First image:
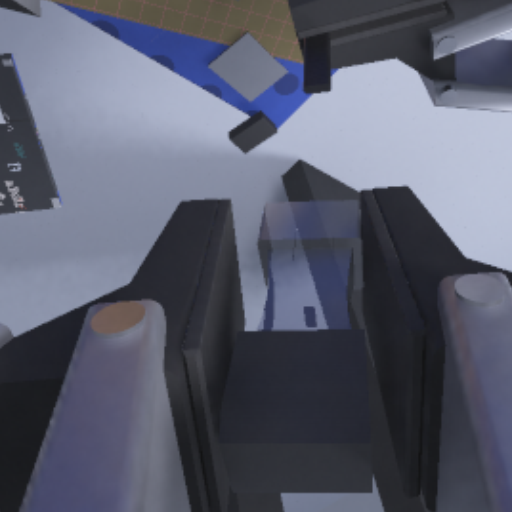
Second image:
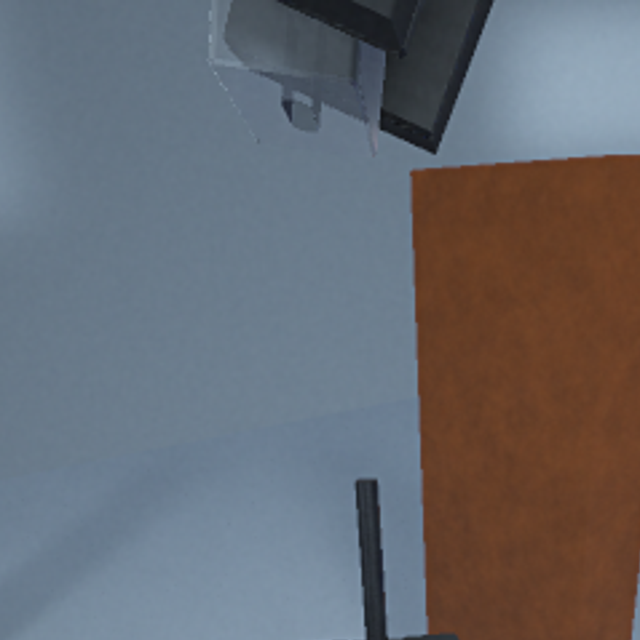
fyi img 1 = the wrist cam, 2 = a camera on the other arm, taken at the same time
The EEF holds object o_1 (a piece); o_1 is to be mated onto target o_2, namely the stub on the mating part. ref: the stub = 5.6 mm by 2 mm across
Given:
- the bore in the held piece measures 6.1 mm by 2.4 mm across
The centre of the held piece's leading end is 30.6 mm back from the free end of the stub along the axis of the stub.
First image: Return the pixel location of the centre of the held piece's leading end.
[314, 226]

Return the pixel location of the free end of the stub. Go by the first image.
[317, 89]

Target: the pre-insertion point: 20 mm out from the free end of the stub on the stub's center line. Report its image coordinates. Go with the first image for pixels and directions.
[318, 163]

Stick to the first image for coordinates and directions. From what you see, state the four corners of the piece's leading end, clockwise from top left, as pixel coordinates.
[263, 201], [360, 198], [362, 250], [273, 252]

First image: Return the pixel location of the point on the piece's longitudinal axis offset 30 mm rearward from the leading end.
[301, 403]

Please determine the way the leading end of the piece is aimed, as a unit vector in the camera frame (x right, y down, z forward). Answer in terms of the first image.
[0.03, -0.62, 0.79]

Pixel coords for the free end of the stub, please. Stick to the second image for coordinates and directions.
[366, 480]

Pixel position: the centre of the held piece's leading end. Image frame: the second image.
[300, 116]

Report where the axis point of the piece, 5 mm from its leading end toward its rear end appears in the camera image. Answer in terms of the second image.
[306, 50]

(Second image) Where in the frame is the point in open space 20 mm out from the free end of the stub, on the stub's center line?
[351, 247]

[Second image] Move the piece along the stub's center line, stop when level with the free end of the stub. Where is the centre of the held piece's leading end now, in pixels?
[329, 481]

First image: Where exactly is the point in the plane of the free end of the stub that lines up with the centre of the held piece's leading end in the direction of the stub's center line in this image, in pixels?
[314, 103]

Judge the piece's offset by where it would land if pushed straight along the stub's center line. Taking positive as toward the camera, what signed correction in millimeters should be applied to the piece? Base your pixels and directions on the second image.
+1 mm

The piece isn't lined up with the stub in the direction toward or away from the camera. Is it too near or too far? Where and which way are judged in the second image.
Too far

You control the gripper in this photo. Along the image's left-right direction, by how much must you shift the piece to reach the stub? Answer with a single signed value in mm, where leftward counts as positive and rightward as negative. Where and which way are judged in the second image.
-4 mm

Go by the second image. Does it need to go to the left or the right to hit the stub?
right

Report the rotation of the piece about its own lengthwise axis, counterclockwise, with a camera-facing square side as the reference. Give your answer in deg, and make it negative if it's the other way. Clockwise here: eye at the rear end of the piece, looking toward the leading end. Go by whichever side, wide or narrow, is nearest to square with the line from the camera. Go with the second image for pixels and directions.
-13

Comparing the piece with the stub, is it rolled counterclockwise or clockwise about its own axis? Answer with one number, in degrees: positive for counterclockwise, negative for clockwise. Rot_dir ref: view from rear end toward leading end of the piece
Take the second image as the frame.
-4

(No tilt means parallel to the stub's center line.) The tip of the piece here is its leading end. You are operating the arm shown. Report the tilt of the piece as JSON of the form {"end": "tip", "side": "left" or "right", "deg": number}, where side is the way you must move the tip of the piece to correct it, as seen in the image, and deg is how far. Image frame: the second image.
{"end": "tip", "side": "right", "deg": 10}
